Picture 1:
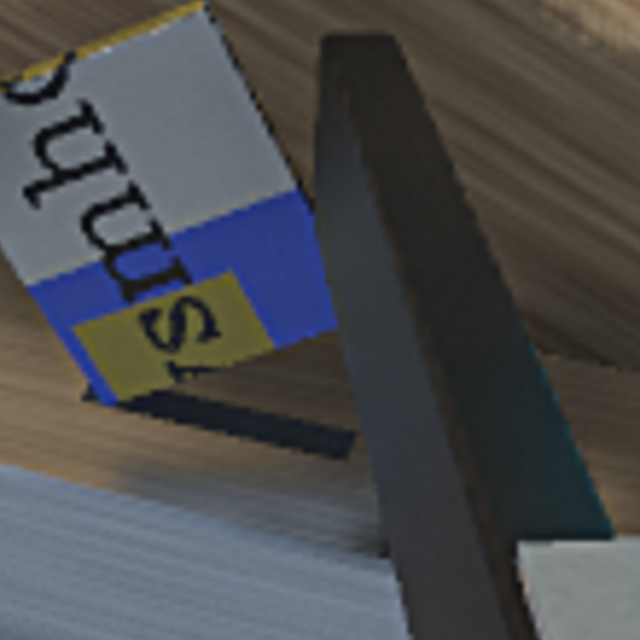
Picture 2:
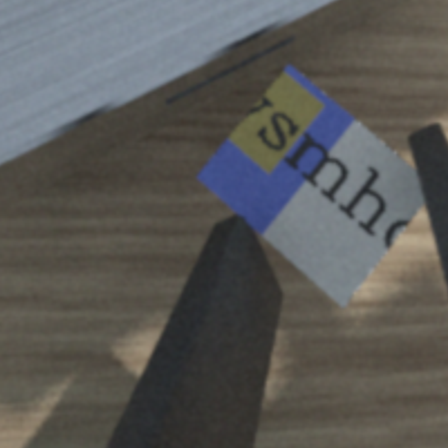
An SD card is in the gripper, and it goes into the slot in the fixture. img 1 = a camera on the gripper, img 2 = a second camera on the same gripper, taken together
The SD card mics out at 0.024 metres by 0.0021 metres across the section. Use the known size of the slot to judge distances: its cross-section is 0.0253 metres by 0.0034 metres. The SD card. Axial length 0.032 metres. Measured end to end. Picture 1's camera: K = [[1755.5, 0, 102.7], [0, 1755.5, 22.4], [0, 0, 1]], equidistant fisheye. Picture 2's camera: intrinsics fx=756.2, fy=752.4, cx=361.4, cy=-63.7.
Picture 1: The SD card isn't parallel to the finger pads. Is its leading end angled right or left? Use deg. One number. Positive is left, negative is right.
-26

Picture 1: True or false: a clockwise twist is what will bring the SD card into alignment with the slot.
True

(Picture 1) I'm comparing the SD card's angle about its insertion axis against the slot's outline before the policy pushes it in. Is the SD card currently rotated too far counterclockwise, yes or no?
Yes.

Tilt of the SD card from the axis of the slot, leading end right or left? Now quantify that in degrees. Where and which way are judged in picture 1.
Right, 17°

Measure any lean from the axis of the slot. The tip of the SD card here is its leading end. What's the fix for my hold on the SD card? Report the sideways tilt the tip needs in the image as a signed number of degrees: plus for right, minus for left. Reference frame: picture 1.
-17°

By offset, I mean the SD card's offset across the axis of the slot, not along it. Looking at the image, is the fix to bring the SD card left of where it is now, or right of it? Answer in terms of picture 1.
The fix is to bring it left.

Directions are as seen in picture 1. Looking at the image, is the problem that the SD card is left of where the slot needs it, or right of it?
It's right of it.
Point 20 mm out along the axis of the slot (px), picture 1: (191, 258)
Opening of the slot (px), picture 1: (216, 416)
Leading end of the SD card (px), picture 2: (244, 119)
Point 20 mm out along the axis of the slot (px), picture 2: (289, 169)
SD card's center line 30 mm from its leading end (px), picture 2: (381, 238)

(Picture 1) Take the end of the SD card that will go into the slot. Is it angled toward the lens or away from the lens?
Toward the lens

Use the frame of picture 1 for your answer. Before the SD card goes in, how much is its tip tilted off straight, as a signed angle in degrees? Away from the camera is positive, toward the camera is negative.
-9°
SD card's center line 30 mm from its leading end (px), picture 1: (72, 81)
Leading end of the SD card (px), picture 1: (233, 357)
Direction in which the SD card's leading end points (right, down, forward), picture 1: [0.44, 0.79, 0.42]
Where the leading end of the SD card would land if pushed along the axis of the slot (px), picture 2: (219, 75)
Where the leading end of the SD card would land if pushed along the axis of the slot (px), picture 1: (242, 423)
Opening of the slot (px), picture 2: (232, 69)
